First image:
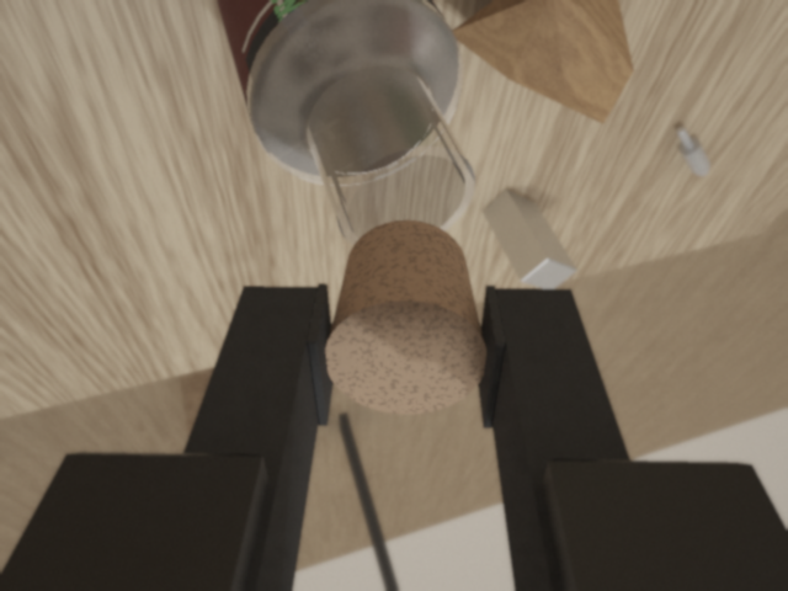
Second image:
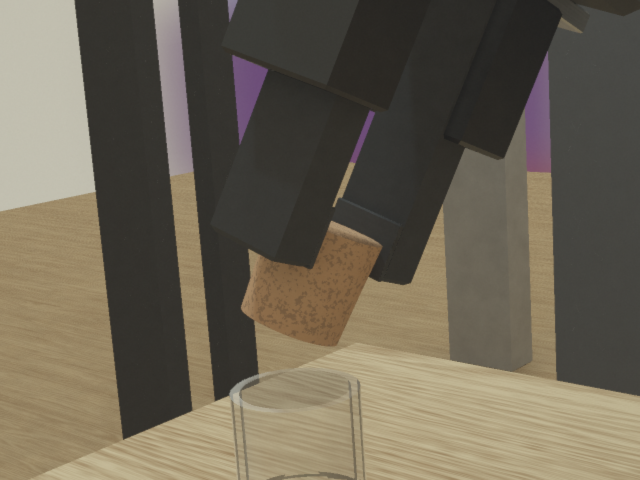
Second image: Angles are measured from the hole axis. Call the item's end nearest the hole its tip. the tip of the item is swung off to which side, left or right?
left
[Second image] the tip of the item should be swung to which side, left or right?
right
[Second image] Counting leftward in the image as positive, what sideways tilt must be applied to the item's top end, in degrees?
25°
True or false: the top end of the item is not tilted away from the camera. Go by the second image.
False
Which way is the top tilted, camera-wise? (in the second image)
Away from the camera.
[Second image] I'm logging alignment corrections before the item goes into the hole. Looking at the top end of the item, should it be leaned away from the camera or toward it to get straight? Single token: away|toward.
toward
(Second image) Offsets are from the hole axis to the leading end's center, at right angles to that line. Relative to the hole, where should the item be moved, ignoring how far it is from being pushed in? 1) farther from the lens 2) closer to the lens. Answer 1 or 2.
2
